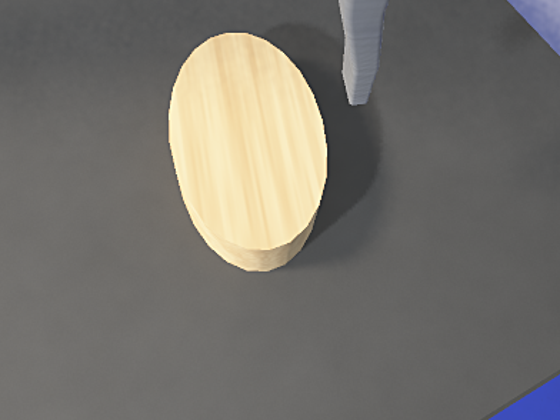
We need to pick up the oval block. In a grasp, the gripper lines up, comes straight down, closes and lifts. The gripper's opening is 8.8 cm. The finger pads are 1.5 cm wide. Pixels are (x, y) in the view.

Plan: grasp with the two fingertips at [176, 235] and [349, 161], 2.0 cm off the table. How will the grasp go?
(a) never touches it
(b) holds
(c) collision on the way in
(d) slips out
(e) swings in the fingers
b
